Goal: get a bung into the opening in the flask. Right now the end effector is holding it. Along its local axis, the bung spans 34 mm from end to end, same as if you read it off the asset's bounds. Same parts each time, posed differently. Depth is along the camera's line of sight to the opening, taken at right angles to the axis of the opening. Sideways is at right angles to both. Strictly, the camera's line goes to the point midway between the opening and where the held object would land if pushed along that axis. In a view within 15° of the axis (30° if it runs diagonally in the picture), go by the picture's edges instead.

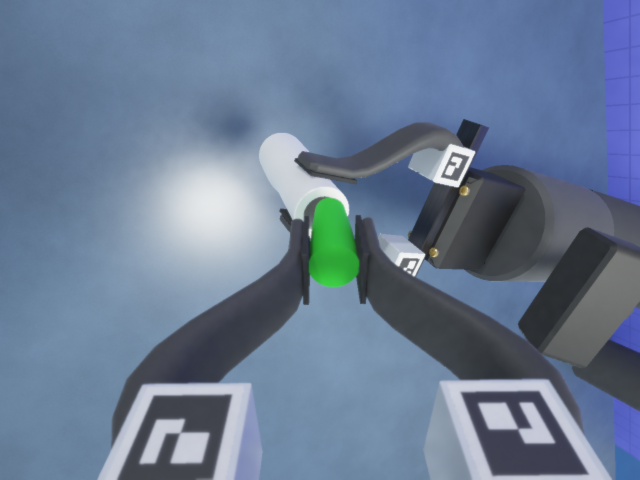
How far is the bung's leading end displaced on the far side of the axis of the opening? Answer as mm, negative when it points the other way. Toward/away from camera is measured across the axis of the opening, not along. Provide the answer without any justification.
-0.1

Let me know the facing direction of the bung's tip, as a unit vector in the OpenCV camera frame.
[-0.01, -0.52, 0.86]

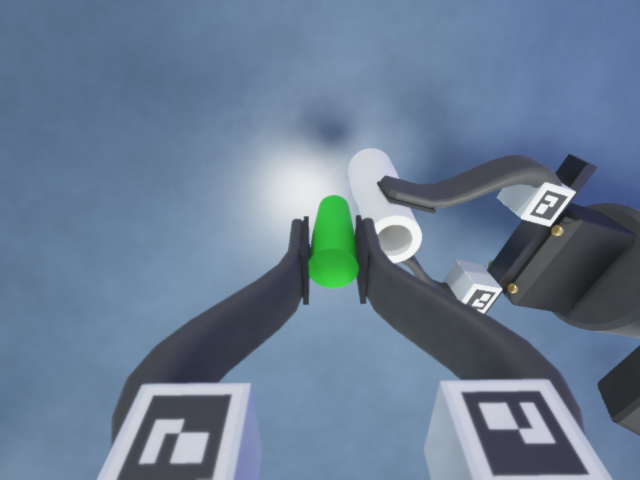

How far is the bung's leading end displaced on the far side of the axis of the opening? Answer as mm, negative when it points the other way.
-19.4

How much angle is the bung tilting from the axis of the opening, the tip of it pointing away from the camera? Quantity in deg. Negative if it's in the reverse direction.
-2

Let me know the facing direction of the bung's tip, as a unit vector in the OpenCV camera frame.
[0.04, -0.56, 0.83]

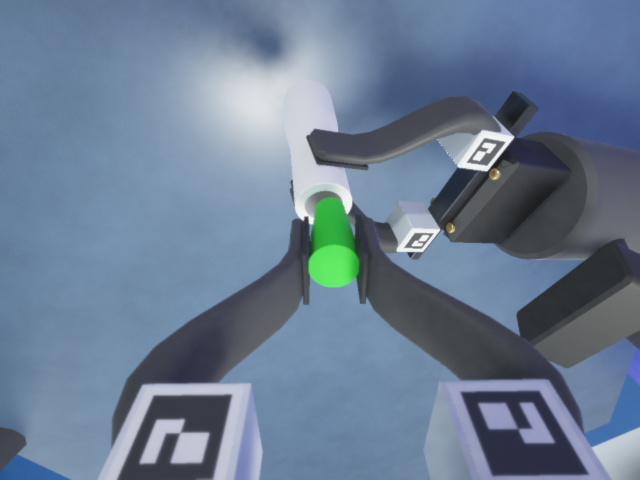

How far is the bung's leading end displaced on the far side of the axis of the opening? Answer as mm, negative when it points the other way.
+0.3

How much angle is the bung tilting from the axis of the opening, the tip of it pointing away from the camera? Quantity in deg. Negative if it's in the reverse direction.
+17

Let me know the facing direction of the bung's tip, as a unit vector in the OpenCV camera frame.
[-0.01, -0.52, 0.86]

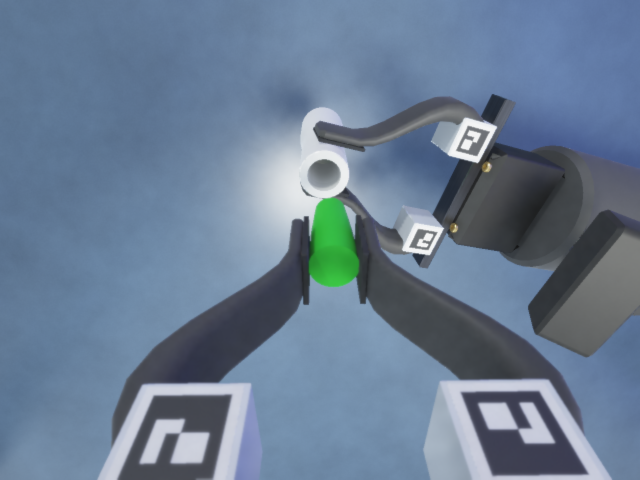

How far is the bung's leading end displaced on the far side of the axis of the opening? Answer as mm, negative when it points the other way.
+3.4

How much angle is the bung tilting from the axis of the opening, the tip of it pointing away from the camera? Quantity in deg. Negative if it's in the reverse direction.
0

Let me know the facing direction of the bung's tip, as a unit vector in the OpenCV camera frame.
[-0.01, -0.52, 0.86]

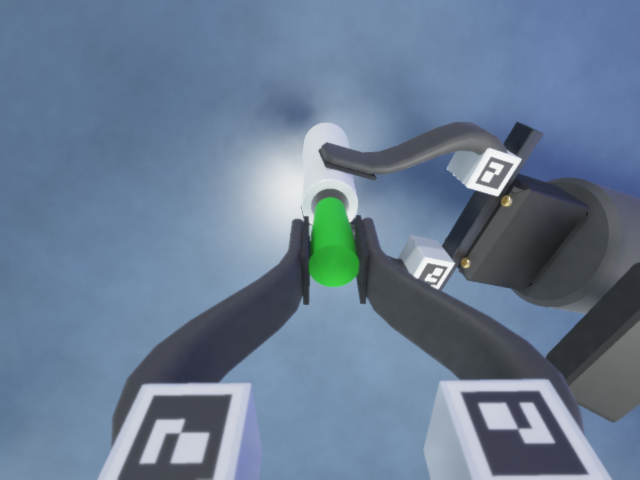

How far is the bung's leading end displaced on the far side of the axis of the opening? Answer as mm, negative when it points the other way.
0.0

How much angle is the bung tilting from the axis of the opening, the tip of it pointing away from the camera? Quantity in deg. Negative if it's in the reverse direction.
0

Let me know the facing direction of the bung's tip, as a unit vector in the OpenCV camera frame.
[-0.01, -0.52, 0.86]

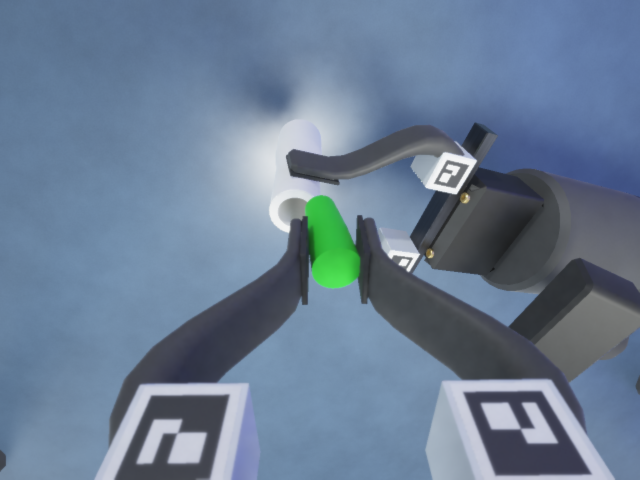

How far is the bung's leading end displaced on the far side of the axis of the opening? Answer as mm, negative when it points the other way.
-10.0

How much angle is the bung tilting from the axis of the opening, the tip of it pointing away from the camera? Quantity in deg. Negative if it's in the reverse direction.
+3

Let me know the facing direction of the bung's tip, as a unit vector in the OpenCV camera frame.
[-0.14, -0.56, 0.82]
